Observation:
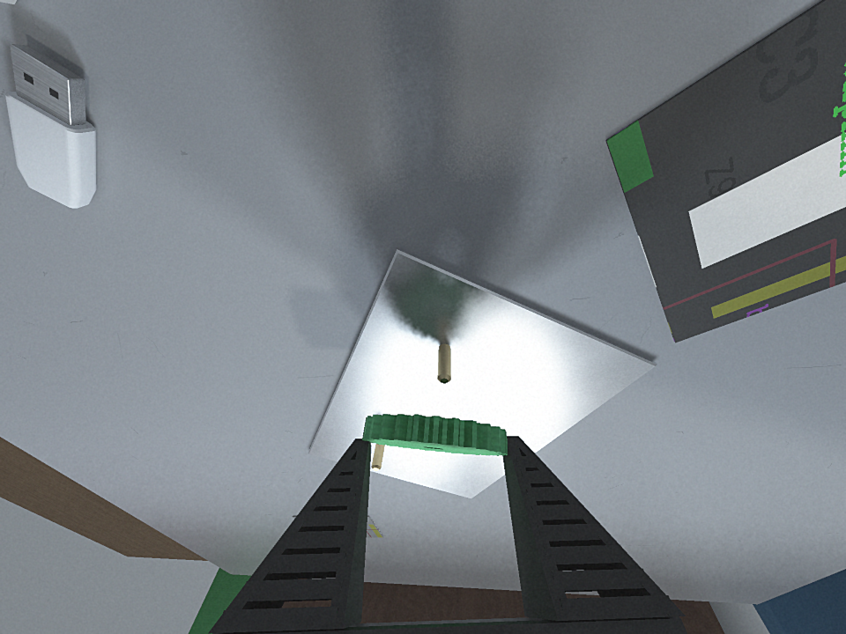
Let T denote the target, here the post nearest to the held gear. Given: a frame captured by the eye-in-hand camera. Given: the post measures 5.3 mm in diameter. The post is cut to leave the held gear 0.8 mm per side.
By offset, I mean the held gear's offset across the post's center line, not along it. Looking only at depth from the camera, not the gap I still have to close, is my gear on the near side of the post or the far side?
It's on the far side.
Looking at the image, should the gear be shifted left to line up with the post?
No
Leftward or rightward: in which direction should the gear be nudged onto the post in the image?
Rightward
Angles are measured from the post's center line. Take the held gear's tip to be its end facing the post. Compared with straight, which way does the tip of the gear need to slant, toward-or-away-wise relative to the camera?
Away from the camera
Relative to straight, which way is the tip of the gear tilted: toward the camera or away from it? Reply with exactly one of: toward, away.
toward
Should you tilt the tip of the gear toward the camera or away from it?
away
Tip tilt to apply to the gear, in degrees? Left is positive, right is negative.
+3°
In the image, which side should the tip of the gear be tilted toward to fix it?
Left
